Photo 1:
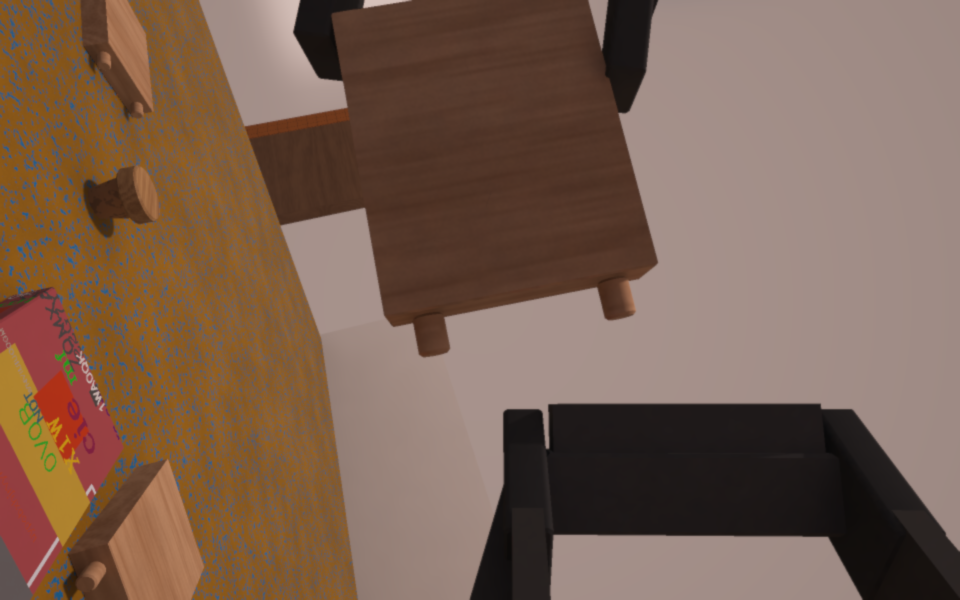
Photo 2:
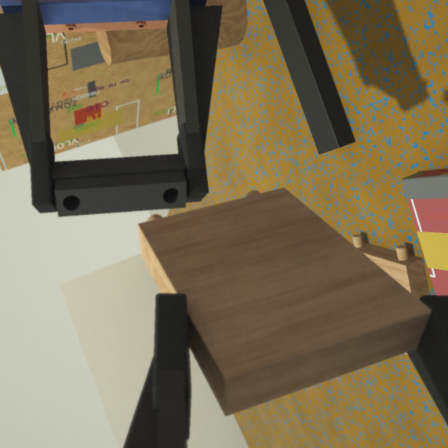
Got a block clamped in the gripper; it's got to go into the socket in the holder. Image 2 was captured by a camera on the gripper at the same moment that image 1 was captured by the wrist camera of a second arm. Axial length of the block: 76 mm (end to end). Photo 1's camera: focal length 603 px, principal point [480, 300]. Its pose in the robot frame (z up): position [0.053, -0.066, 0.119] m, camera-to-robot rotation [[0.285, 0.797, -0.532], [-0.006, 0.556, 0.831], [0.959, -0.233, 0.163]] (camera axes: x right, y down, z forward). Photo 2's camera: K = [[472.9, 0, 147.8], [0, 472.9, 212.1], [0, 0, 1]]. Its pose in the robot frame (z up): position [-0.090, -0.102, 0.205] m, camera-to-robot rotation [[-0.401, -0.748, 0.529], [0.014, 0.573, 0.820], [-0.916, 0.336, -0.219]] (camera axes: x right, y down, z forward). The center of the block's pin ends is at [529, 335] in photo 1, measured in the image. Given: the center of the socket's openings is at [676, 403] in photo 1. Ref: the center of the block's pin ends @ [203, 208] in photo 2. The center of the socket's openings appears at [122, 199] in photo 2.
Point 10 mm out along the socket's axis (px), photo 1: [674, 354]
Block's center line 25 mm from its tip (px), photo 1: [503, 221]
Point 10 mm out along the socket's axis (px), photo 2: [123, 212]
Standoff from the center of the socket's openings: 13.8 mm
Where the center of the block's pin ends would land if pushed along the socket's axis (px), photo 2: [196, 190]
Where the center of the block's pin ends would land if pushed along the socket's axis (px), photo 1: [530, 403]

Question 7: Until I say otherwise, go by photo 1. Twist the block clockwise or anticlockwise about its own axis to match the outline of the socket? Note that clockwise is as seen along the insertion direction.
Clockwise

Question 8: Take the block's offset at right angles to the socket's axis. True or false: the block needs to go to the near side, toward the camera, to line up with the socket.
False

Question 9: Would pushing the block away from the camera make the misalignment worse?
No

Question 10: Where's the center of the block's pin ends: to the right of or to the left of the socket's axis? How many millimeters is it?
29.0 mm left

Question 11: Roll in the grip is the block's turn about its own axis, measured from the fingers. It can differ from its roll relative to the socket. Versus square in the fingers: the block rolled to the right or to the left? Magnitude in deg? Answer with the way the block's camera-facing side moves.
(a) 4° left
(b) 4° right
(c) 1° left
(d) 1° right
b

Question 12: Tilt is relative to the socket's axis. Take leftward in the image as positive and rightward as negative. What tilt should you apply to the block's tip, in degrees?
11°

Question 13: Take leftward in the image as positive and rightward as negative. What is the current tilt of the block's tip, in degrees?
-11°

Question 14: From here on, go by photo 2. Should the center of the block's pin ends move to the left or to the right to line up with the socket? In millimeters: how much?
29.2 mm left

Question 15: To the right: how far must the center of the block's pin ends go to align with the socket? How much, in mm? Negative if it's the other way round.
-29.2
